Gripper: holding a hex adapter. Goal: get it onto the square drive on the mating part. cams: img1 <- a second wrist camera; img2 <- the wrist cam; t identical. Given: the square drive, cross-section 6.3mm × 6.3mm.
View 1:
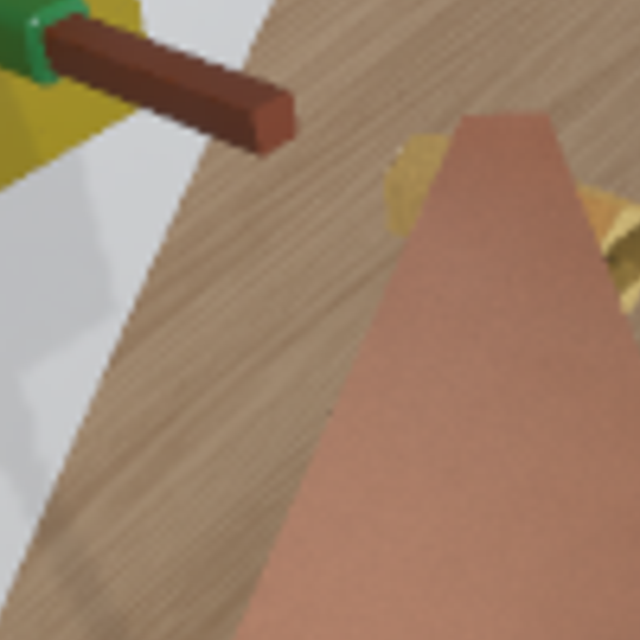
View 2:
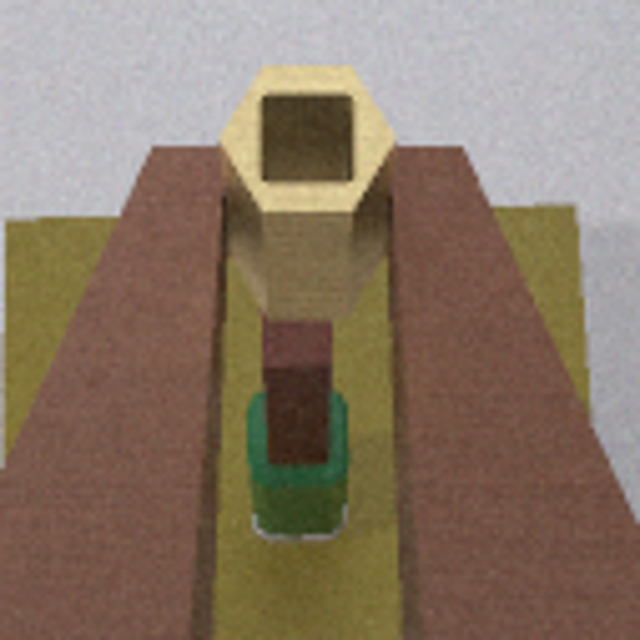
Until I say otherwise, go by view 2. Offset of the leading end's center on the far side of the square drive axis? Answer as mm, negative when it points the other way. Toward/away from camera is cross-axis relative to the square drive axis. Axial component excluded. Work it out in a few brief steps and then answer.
View 2: leading end at (307, 254), square drive at (296, 332)
View 1: leading end at (418, 182), square drive at (276, 124)
Let g be the gap along the axis, d the offset away from view 2's camera, and s the offset to the right in view 2
s ≈ 1.0 mm
In view 2 it looks 6.3 mm out along the axis: 0.27 g + 0.96 d - 0.01 s = 6.3
In view 1 it looks 16.7 mm out along the axis: 0.74 g + 0.52 d + 0.44 s = 16.7
Solving: g = 21.6 mm, d = 0.5 mm
So: 0.5
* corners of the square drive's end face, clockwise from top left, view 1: (252, 112), (291, 88), (299, 135), (260, 159)
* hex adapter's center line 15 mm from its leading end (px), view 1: (524, 223)
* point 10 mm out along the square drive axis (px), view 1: (337, 147)
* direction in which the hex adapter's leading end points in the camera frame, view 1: [-0.77, -0.26, 0.58]
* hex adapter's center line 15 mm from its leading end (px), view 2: (307, 196)
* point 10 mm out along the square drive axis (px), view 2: (295, 301)
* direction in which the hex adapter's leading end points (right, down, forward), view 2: [0.00, 0.36, 0.93]
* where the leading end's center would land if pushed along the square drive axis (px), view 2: (307, 326)
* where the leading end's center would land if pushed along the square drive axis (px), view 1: (280, 129)
